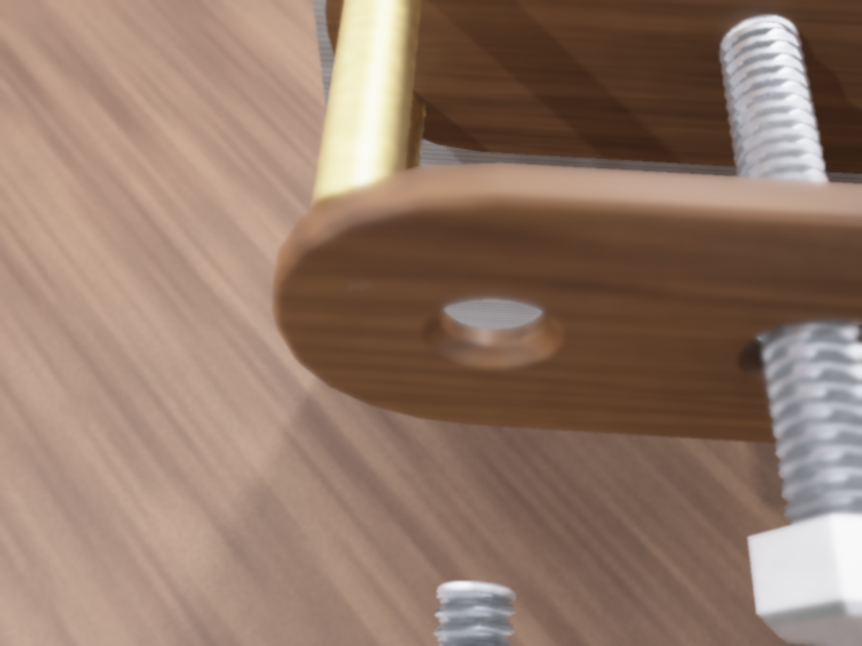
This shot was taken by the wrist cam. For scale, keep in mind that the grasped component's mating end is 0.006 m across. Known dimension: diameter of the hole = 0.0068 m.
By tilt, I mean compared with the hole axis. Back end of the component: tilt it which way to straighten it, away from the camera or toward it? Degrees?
Toward the camera, 1.8°
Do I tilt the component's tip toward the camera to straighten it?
No.
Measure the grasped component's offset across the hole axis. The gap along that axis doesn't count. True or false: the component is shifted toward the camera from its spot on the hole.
False
